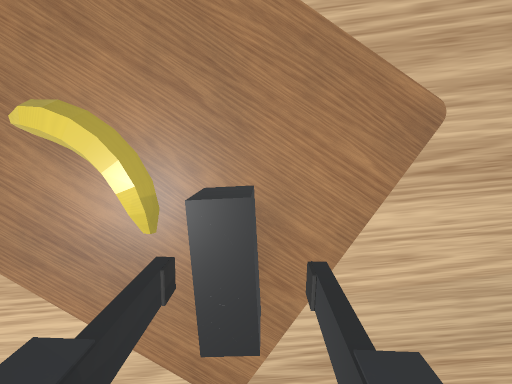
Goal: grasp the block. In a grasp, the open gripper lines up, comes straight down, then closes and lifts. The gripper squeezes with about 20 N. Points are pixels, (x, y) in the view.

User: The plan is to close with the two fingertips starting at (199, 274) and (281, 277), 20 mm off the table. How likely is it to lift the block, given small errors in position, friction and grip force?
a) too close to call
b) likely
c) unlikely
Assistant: b
